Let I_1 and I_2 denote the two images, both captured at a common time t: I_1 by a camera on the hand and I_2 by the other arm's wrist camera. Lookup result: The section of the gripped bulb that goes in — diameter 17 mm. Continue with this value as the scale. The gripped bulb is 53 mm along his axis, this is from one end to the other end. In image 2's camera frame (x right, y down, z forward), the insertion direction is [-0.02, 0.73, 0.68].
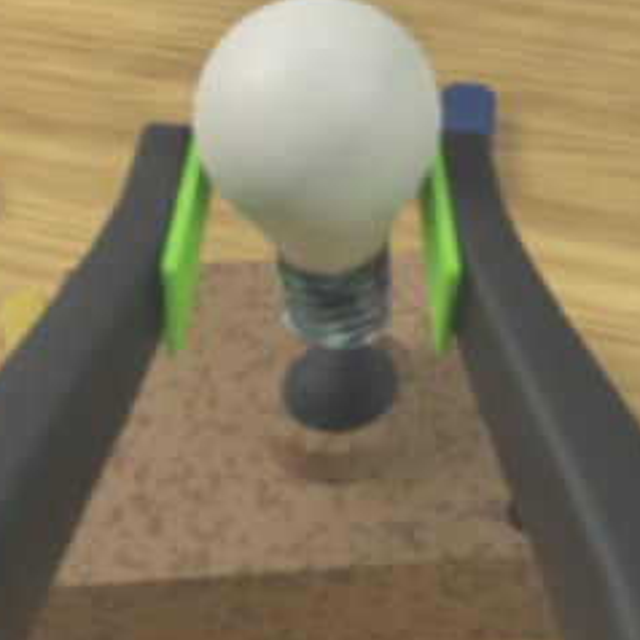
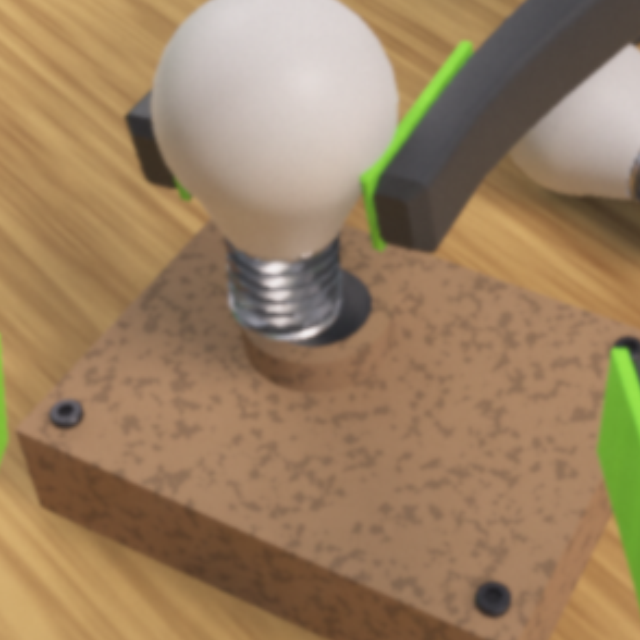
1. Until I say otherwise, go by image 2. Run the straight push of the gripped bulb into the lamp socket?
No. Swing the gripped bulb's back end 2° left and 2° toward the camera, pivoting on its leading end. Move the gripped bulb 5 mm right and 6 mm away from the camera. Then slide it straight in.
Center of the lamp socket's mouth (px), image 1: (340, 384)
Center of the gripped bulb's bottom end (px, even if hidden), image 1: (339, 311)
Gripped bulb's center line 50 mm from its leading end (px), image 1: (310, 32)
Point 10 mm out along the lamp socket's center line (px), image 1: (335, 335)
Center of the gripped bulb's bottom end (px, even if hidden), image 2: (286, 305)
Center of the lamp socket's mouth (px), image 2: (316, 305)
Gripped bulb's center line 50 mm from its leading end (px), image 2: (272, 23)
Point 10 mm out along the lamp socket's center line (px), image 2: (312, 260)
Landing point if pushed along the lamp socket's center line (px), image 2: (289, 337)
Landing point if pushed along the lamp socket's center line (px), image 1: (342, 345)
